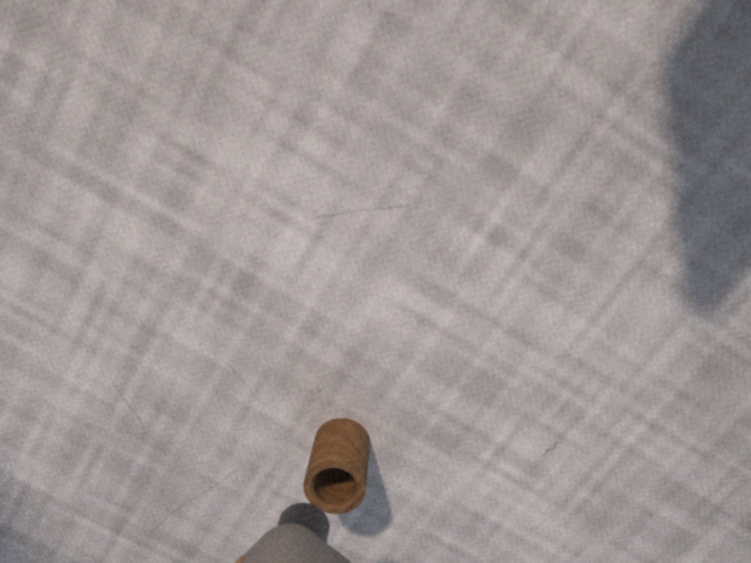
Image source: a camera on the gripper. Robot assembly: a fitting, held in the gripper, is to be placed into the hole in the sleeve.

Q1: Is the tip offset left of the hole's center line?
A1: yes
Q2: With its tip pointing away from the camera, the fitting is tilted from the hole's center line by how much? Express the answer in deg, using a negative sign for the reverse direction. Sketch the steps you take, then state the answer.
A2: If it were straight, the fitting would be seen about 41° from end-on
It's seen about 39° from end-on
Its back end leans 41 - 39 = 2° closer to the camera, so its tip points farther from the camera
Final answer: 2
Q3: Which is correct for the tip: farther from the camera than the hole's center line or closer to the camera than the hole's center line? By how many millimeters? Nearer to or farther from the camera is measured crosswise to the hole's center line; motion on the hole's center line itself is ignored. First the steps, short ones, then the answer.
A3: Tip at [304, 523], hole at [334, 488]
Gap along the axis ≈ 26.1 mm
Pushed straight in, it lands at [323, 441]
Its miss has a component of 43.5 px closer to the camera
Scale that way ≈ 3.73 px/mm
Offset = 43.5 / 3.73 = 11.7 mm
Final answer: closer, 11.7 mm
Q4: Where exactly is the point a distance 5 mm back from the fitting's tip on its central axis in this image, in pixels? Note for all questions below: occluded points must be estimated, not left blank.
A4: [299, 542]
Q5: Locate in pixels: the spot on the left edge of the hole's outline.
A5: [312, 484]
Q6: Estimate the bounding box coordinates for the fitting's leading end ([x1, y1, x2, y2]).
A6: [280, 502, 328, 543]
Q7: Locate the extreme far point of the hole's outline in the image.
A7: [330, 506]
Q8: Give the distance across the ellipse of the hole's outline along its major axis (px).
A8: 44 px
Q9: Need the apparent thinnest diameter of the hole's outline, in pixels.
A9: 37 px
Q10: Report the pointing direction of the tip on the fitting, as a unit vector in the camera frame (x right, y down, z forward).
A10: [0.05, -0.29, 0.96]
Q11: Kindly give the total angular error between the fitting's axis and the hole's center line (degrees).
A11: 2 degrees
